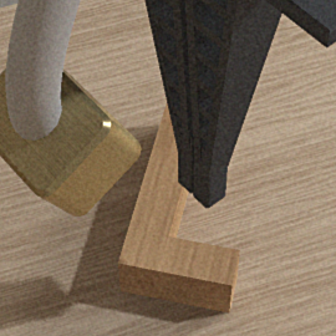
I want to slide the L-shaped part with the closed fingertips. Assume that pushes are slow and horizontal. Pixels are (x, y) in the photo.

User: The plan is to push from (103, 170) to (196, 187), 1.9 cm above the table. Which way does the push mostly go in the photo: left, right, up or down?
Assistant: right

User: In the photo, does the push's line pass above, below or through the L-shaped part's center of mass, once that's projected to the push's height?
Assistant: Above it

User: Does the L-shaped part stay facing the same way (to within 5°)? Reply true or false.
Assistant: false
